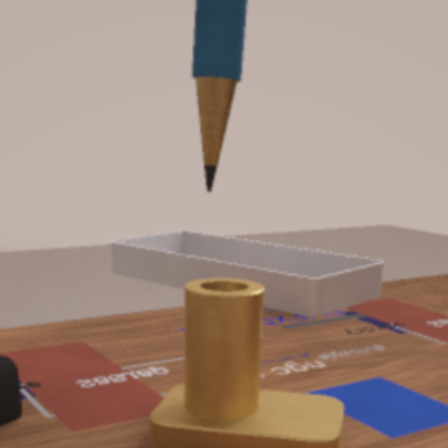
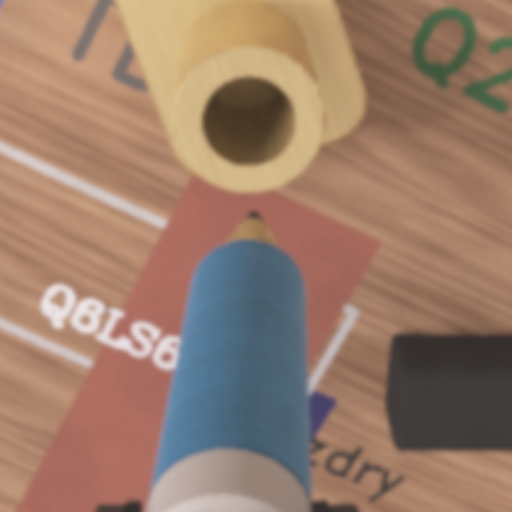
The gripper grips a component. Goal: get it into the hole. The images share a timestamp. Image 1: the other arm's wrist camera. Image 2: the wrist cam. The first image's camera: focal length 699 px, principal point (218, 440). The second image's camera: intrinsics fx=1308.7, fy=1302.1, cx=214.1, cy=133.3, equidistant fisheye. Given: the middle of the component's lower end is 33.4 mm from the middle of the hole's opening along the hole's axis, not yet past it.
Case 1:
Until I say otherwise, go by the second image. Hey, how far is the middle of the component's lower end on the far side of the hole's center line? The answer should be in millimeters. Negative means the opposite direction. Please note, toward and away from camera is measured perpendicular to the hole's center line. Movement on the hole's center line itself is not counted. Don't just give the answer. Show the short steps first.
The second image: leading end at (254, 215), hole at (248, 121)
The first image: leading end at (209, 192), hole at (224, 286)
Let g be the gap along the axis, d the offset away from the second image's camera, and s the offset to the right in the second image
s ≈ -0.1 mm
In the second image it looks 16.4 mm out along the axis: 0.28 g + 0.96 d = 16.4
In the first image it looks 33.4 mm out along the axis: 0.98 g + 0.1 d - 0.19 s = 33.4
Solving: g = 33.3 mm, d = 7.4 mm
Answer: 7.4
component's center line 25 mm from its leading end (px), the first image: (213, 116)
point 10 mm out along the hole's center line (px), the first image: (224, 259)
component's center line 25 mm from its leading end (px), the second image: (250, 265)
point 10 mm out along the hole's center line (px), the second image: (249, 136)
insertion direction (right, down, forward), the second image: [0.01, -0.29, 0.96]
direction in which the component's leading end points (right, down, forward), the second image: [0.05, -0.26, 0.96]
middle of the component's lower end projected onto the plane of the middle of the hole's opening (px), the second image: (250, 156)
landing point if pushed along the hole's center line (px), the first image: (207, 283)

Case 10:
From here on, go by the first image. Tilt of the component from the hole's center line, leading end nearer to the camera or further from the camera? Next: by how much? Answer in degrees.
nearer, 1°

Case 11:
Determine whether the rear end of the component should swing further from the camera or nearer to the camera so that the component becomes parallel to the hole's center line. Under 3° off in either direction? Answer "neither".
neither
